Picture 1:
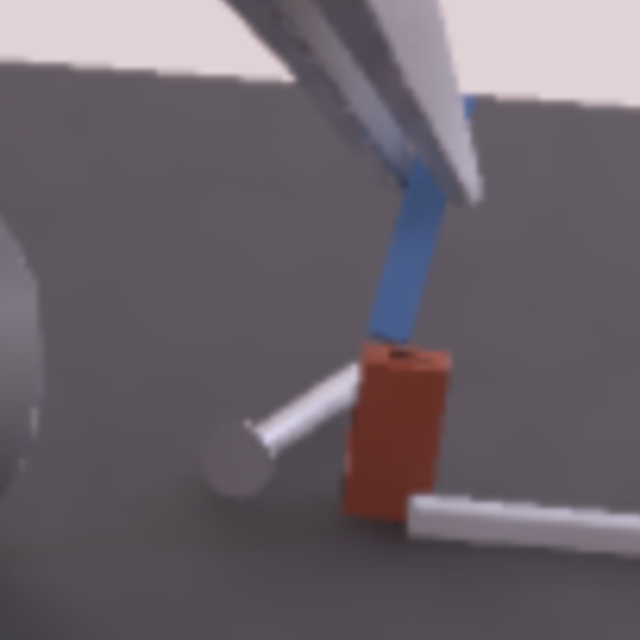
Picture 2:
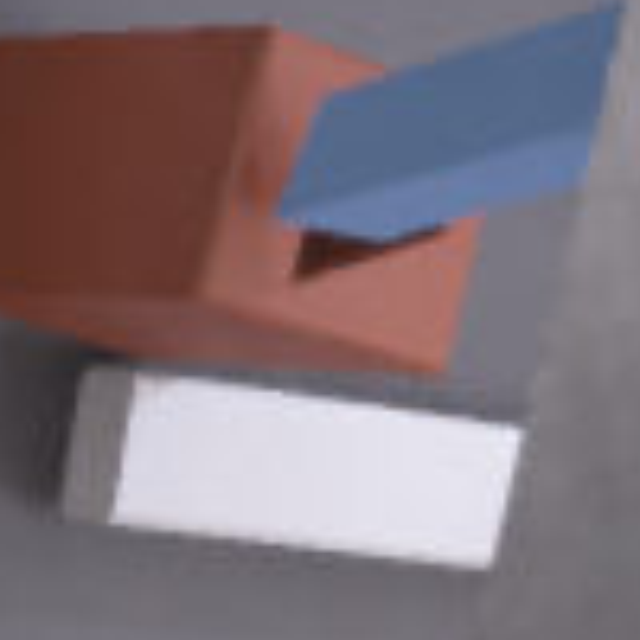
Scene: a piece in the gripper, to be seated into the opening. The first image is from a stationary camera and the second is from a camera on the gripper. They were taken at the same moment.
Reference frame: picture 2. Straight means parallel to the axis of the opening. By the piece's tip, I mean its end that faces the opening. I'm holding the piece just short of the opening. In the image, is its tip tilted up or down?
Down
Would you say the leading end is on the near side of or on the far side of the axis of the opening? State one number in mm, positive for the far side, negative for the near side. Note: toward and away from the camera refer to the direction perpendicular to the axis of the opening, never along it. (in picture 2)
-4.0
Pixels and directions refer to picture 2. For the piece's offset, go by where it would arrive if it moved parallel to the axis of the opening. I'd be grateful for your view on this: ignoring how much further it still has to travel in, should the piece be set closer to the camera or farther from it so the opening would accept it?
farther
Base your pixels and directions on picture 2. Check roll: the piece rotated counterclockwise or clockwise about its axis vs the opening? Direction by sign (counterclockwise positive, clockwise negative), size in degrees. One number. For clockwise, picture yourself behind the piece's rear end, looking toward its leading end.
-21
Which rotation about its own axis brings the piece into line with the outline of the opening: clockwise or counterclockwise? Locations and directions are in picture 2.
counterclockwise
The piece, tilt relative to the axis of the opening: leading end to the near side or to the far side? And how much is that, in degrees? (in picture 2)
13 degrees to the near side
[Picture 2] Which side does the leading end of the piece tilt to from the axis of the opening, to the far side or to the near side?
near side
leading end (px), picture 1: (383, 339)
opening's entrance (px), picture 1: (405, 356)
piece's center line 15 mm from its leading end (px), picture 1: (407, 253)
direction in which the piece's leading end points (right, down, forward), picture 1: [-0.26, 0.95, -0.19]
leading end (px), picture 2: (321, 187)
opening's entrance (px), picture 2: (361, 203)
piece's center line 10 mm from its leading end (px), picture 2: (483, 137)
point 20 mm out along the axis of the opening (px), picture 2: (627, 205)
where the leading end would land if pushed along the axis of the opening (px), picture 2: (291, 186)
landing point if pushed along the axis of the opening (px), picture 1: (381, 353)
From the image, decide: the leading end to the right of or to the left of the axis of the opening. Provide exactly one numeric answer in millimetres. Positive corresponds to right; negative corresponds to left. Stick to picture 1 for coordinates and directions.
-4.0
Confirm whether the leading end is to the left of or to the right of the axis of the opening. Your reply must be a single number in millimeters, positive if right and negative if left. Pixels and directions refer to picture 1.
-4.0
